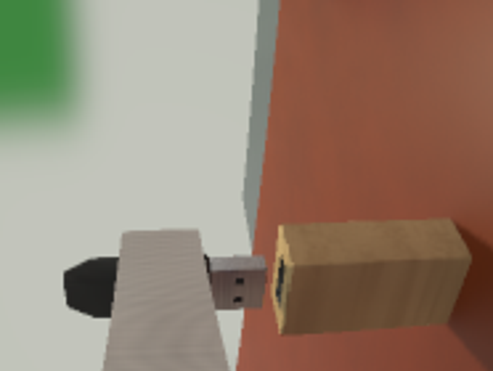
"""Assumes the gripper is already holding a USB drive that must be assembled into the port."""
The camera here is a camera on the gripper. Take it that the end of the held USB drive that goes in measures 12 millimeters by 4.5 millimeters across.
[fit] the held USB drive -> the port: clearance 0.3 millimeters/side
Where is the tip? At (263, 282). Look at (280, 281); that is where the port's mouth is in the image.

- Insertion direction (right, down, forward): [1.00, -0.05, 0.00]
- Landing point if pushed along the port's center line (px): (280, 281)
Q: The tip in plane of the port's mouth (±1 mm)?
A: No
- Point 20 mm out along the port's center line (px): (188, 285)
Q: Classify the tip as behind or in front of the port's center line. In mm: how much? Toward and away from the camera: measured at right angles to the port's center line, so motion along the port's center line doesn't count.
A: Hard to tell from this view: probably between 4.0 mm in front and 9.0 mm behind. I'd look again from closer, or from another side.
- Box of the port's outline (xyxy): [275, 251, 285, 309]
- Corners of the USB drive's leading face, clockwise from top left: (264, 254), (267, 269), (262, 309), (260, 294)
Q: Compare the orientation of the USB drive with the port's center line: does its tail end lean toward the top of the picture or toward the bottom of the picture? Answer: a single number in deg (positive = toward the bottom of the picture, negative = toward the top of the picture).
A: -1
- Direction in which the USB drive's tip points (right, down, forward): [1.00, -0.04, 0.00]
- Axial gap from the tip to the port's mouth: 3.7 mm
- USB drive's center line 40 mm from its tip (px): (78, 289)
